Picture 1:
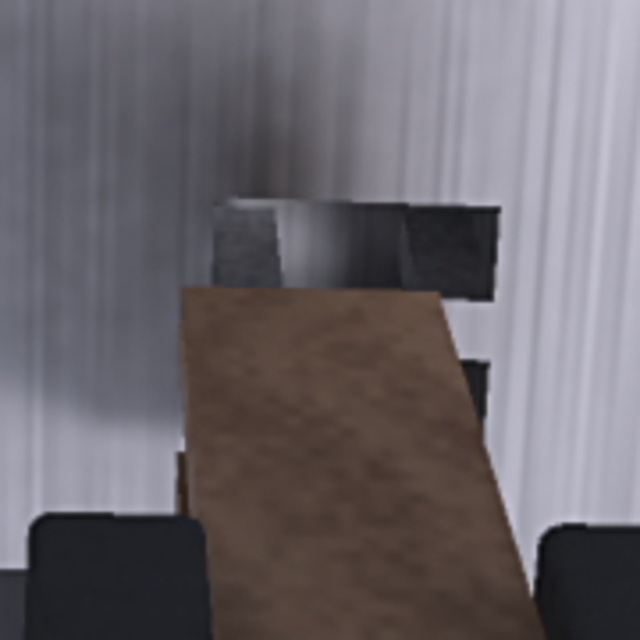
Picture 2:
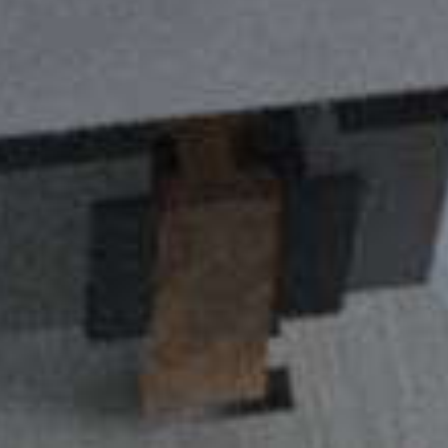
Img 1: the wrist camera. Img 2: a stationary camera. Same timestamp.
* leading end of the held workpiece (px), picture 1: (304, 406)
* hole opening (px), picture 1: (351, 326)
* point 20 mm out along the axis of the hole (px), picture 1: (398, 627)
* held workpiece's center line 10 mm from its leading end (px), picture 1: (327, 540)
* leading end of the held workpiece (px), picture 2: (196, 353)
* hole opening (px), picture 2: (218, 359)
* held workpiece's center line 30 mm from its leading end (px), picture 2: (203, 185)
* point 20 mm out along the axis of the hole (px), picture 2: (221, 264)
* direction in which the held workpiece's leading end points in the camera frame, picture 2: [-0.02, 0.52, 0.85]
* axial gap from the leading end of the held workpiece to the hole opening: 0.0045 m
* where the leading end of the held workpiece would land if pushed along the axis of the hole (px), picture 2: (196, 373)
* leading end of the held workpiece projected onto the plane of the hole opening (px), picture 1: (297, 348)

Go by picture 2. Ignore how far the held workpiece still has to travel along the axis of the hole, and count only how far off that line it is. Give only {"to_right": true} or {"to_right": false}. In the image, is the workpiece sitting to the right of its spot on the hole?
{"to_right": false}

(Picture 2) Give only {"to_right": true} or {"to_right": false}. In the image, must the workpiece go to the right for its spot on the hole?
{"to_right": true}

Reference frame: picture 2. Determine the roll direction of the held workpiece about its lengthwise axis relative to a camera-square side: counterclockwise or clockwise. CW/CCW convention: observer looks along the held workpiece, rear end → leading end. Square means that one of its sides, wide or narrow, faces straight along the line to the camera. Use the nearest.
counterclockwise

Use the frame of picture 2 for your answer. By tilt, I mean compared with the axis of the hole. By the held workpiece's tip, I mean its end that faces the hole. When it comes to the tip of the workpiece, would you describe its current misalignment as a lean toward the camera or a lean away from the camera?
Toward

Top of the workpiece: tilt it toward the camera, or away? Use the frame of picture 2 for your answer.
Toward

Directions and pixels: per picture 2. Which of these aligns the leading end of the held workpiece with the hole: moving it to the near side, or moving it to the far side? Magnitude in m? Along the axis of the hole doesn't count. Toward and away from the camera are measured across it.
far side, 0.0017 m

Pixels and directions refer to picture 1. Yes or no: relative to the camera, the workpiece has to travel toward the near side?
Yes

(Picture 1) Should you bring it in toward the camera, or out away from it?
In toward the camera
